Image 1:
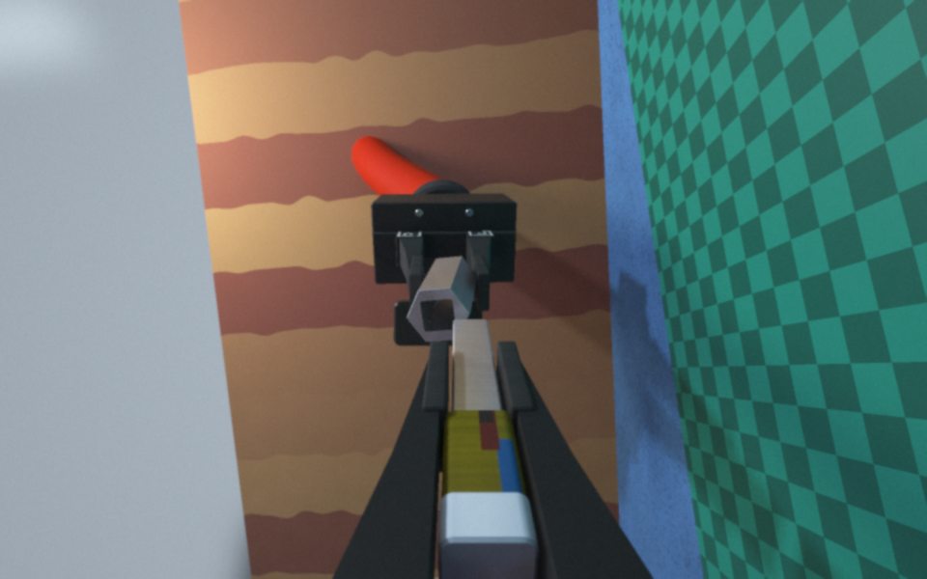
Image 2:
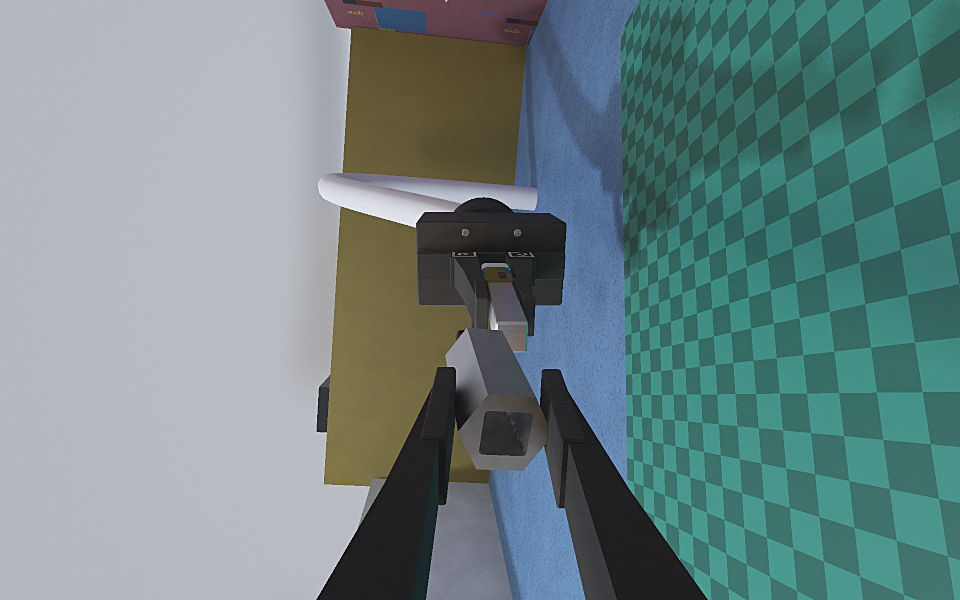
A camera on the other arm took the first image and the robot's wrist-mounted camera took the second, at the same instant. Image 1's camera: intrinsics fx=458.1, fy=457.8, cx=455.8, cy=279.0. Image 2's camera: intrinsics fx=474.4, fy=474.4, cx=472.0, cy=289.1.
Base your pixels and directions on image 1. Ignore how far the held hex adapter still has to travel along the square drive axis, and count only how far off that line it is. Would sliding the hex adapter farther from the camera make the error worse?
No
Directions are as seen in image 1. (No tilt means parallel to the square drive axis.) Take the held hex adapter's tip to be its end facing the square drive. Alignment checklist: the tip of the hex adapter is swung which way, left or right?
left
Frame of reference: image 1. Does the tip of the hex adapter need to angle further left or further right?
Further right
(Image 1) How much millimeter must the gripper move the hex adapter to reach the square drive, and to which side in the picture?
12.5 mm to the right
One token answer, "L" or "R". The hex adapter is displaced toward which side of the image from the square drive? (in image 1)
L
